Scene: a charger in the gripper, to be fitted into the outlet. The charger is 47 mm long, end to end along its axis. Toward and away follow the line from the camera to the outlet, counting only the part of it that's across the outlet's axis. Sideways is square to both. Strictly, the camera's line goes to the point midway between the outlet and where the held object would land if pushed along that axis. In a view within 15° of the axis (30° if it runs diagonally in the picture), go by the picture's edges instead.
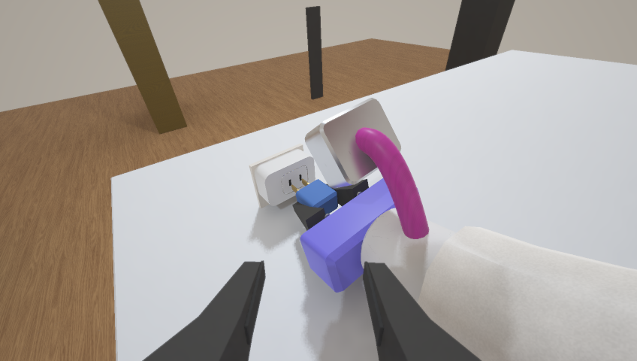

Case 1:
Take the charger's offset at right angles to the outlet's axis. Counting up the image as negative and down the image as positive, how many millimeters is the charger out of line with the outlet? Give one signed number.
+1.9 mm

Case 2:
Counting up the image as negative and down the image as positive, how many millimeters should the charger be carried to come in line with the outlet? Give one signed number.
-1.9 mm

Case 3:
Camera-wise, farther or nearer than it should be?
Farther
